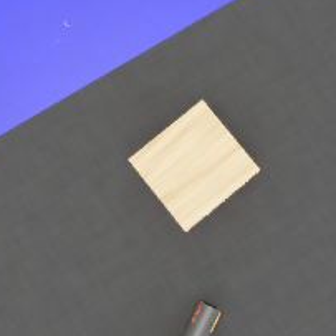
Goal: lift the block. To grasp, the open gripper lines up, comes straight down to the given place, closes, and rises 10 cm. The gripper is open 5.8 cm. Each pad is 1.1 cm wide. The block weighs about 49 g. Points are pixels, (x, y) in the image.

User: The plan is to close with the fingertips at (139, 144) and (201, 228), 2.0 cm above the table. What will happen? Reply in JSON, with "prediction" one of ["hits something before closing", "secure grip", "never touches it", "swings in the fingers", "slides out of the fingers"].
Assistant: {"prediction": "secure grip"}
